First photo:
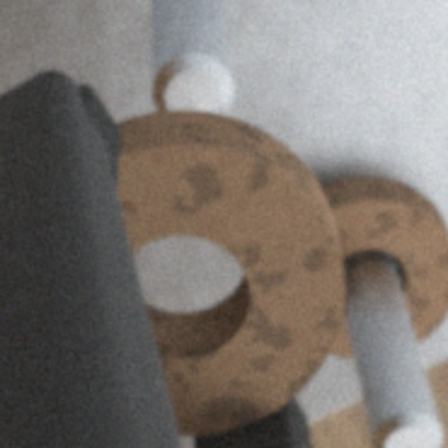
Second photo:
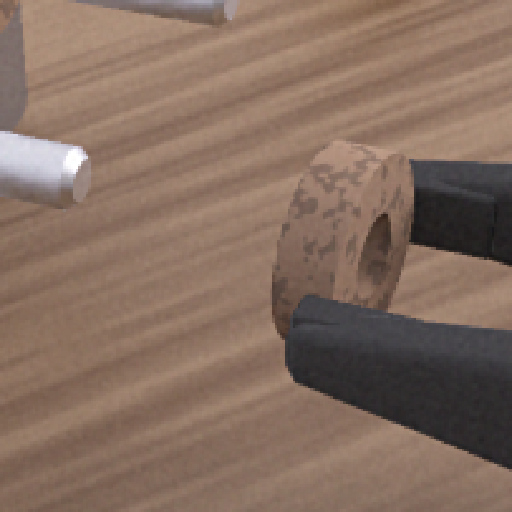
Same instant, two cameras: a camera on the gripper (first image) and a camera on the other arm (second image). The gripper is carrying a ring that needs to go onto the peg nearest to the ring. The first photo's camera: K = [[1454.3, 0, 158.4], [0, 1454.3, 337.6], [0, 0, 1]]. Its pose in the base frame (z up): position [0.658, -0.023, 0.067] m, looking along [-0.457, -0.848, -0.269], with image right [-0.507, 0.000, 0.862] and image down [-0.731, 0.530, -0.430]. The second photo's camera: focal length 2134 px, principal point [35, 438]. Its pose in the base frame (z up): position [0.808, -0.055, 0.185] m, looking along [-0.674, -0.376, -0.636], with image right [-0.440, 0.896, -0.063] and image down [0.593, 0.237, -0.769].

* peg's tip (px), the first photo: [193, 96]
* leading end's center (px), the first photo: [182, 254]
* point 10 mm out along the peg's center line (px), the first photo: [195, 139]
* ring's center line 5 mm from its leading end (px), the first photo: [181, 282]
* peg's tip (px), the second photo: [82, 180]
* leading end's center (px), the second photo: [314, 241]
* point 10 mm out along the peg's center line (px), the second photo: [156, 196]
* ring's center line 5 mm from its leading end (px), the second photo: [353, 251]
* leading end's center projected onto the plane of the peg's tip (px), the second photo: [82, 192]
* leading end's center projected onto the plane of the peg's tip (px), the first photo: [178, 105]

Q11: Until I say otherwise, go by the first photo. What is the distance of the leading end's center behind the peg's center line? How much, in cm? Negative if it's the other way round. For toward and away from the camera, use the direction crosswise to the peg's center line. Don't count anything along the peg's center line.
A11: 0.09

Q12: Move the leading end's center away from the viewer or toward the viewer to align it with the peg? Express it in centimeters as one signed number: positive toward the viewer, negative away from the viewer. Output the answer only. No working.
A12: 0.09

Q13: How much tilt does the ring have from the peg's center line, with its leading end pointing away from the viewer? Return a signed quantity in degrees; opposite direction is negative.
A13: 3

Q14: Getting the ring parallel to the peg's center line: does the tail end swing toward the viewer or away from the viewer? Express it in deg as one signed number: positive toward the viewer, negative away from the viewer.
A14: -3

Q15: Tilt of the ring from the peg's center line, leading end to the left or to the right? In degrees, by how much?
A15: right, 1°

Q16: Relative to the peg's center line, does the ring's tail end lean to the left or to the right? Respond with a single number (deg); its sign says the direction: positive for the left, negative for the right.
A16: 1
